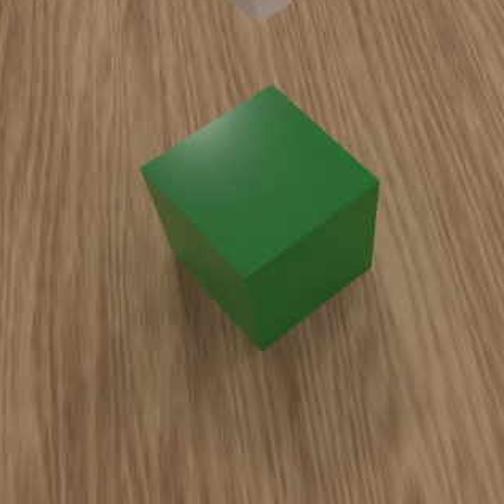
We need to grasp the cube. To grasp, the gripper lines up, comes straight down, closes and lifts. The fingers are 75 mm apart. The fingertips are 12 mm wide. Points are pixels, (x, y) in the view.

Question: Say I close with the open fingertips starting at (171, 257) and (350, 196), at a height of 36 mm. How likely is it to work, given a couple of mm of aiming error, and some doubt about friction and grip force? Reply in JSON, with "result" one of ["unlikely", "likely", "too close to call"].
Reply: {"result": "too close to call"}
